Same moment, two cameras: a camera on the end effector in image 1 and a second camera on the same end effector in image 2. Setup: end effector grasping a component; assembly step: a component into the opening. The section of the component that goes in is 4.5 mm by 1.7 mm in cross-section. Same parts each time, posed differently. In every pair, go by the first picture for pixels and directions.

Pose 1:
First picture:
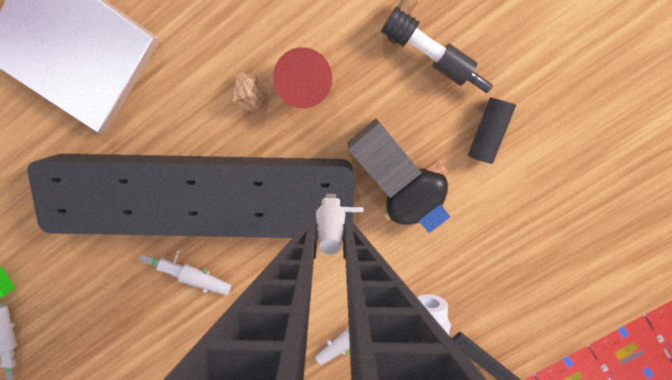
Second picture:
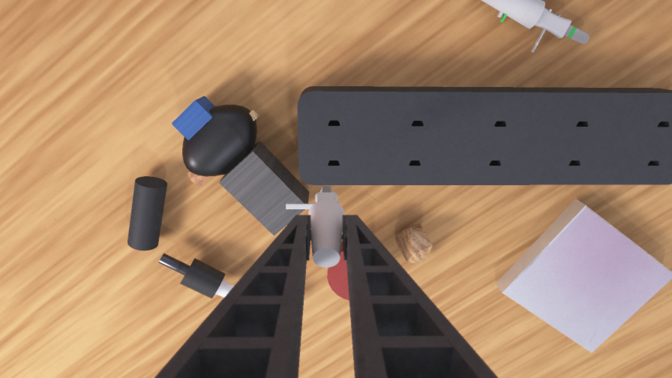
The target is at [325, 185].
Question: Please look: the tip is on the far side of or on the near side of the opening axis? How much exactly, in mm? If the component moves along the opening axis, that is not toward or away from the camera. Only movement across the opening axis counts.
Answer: Near side, 3 mm
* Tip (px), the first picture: [330, 194]
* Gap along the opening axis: 24 mm

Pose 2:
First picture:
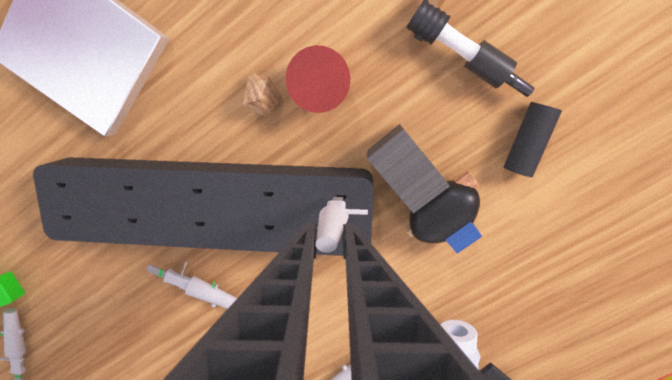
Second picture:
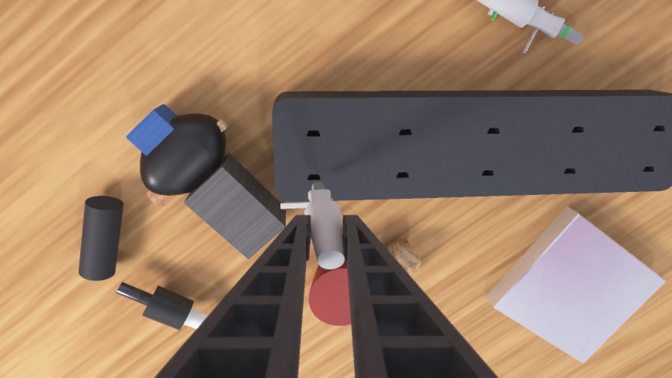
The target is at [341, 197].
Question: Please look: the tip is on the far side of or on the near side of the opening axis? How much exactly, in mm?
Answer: Near side, 1 mm
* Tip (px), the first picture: [338, 198]
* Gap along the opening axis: 5 mm

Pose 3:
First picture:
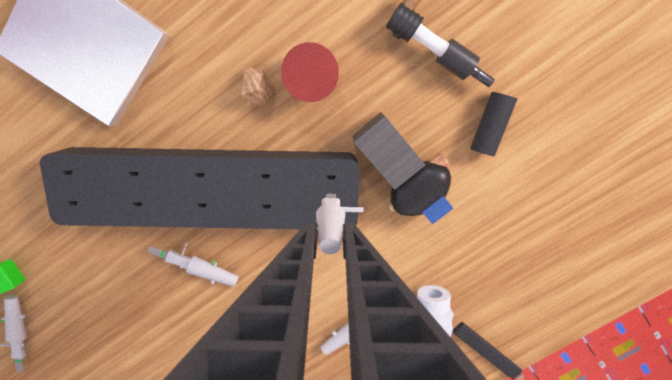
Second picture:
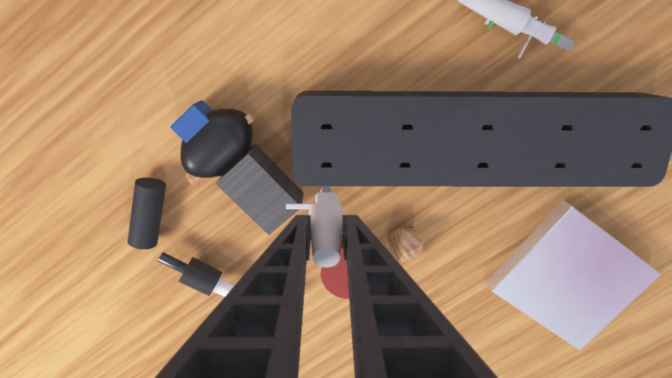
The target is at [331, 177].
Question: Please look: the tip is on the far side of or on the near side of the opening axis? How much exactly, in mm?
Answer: 0 mm
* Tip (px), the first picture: [330, 194]
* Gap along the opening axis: 30 mm

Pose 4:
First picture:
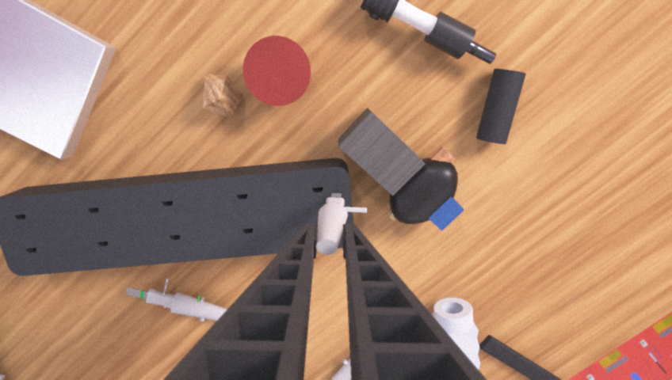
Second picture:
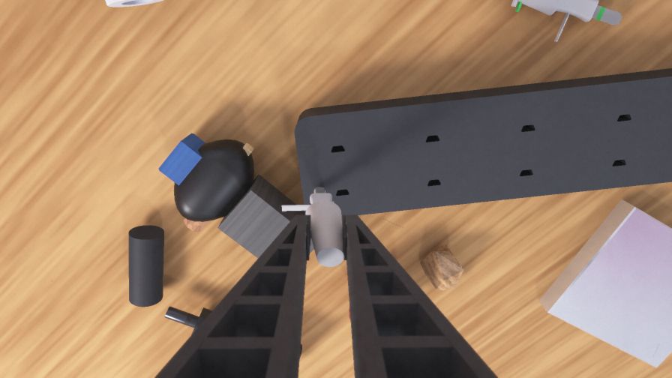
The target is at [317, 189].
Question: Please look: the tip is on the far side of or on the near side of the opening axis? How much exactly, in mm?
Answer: Far side, 1 mm
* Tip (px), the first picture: [336, 194]
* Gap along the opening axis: 0 mm

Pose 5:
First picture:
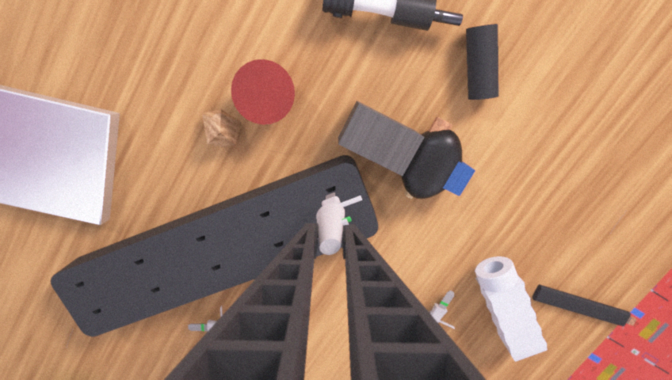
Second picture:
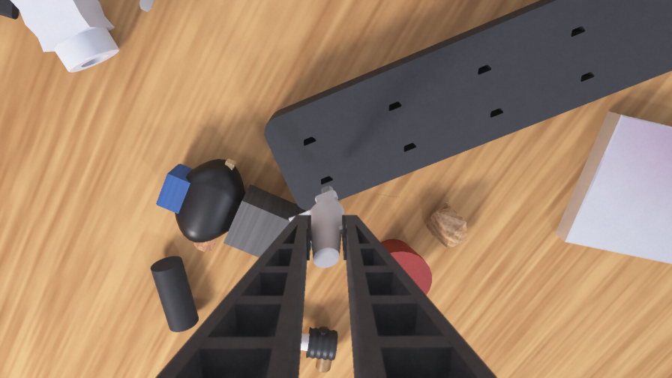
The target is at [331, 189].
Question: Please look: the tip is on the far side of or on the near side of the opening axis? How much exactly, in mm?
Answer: 0 mm
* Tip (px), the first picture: [331, 194]
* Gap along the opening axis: 8 mm

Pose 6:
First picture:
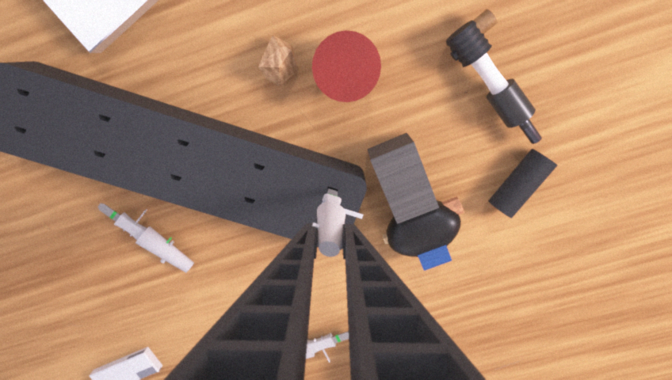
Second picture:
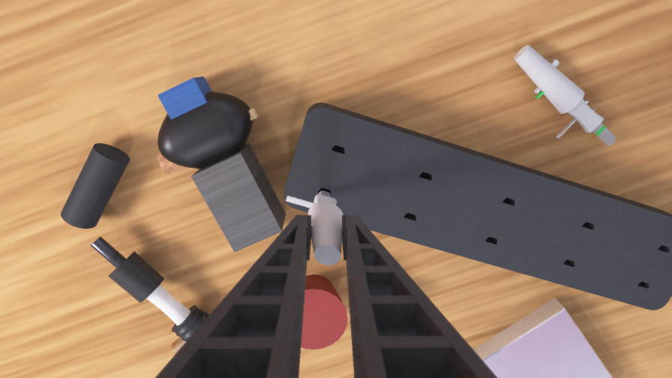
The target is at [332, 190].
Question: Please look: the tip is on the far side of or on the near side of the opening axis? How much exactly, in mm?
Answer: 0 mm
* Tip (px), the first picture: [332, 190]
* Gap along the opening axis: 1 mm
